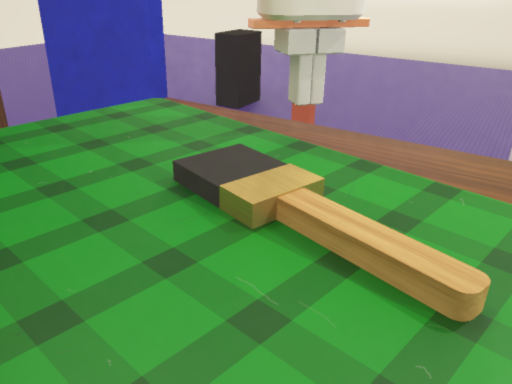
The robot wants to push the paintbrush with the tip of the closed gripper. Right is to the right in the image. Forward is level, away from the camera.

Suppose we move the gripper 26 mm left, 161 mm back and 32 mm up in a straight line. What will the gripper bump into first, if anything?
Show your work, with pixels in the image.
Path of the gripper's tip: (305, 102) to (283, 124)
Height above the table: 20 mm to 52 mm
Nothing is in the way.
Answer: Nothing
